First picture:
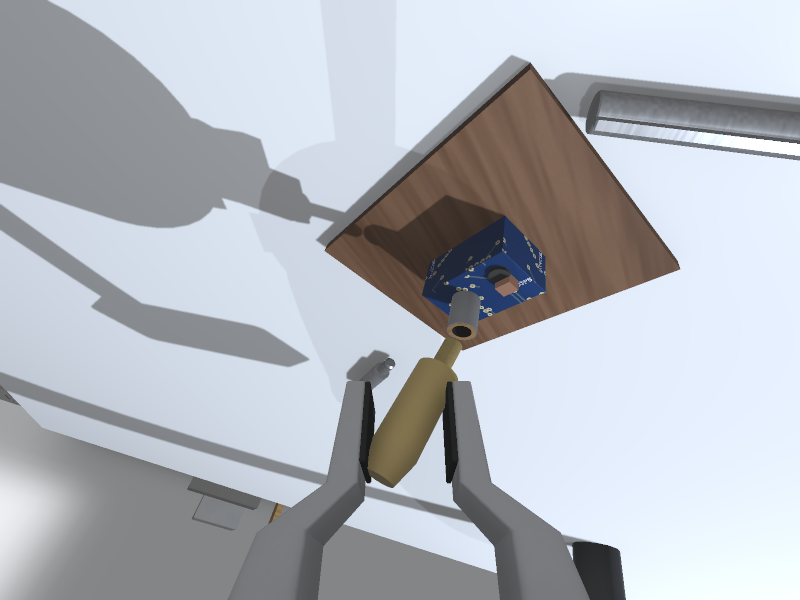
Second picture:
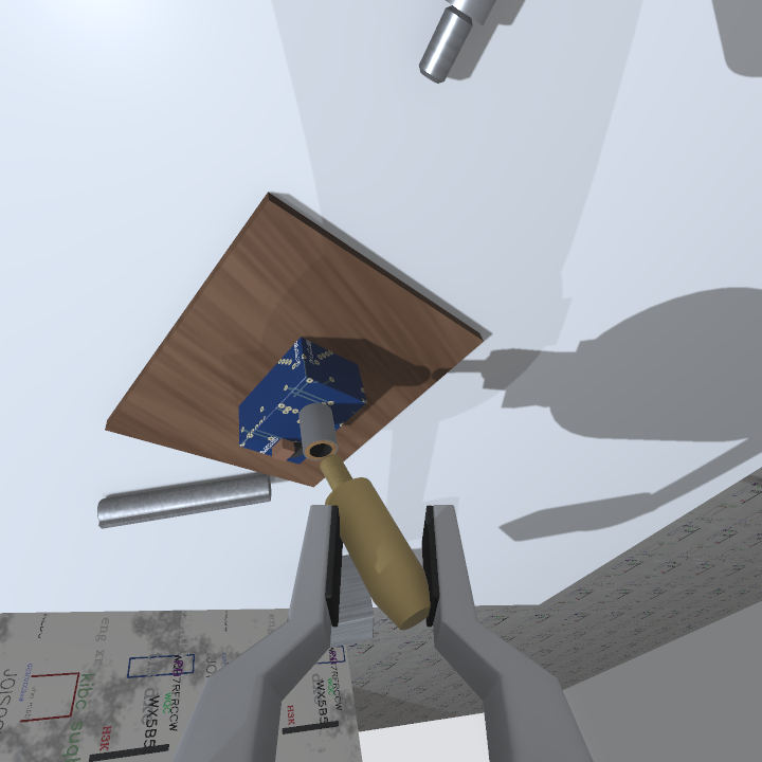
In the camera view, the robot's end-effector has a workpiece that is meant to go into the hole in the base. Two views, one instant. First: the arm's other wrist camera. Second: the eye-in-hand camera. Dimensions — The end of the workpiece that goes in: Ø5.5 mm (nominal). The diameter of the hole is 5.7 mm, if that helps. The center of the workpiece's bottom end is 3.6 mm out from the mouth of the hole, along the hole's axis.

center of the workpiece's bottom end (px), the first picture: [454, 341]
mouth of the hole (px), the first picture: [461, 331]
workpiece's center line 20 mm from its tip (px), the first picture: [422, 399]
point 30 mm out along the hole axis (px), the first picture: [447, 431]
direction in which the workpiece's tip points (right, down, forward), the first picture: [0.48, -0.68, 0.55]
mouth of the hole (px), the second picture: [320, 450]
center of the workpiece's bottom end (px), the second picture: [328, 459]
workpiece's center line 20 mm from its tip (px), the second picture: [366, 526]
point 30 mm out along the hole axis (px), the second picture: [337, 566]
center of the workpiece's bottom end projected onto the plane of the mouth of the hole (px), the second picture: [327, 448]
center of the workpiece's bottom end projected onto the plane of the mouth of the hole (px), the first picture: [456, 331]

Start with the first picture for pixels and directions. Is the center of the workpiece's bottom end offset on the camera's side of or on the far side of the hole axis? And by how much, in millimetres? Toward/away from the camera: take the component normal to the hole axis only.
0.5 mm to the far side

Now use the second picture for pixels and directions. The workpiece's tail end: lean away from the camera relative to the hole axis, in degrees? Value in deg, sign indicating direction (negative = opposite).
0

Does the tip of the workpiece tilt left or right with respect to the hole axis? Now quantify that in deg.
17° left

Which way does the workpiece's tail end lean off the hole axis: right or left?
right
